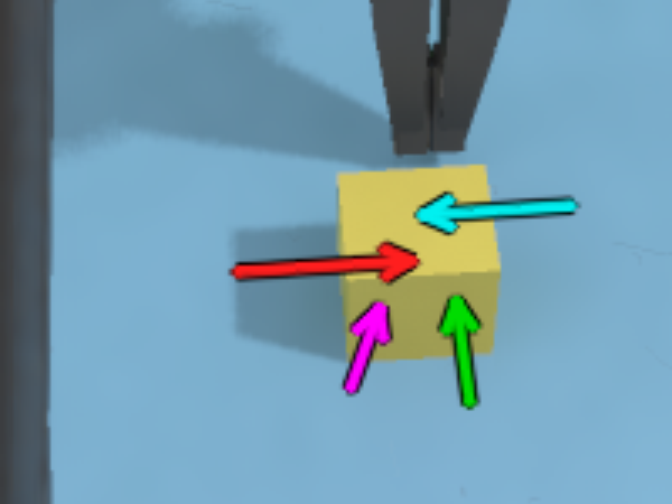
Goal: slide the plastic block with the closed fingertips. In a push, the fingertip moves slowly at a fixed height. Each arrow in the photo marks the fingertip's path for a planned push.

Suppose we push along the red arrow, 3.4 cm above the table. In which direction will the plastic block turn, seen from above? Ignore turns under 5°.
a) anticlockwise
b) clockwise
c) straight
a
